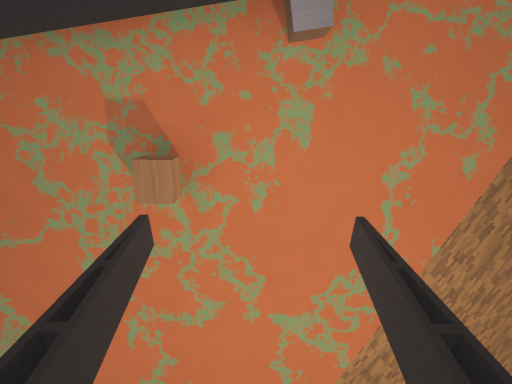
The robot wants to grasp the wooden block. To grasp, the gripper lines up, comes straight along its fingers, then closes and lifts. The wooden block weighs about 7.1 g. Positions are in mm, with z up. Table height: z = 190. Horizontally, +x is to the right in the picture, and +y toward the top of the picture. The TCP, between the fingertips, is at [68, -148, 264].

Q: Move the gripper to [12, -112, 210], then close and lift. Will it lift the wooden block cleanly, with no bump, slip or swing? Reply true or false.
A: false

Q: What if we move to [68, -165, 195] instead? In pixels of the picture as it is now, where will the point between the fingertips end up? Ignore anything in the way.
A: [252, 215]

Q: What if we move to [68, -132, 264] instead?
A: [252, 192]
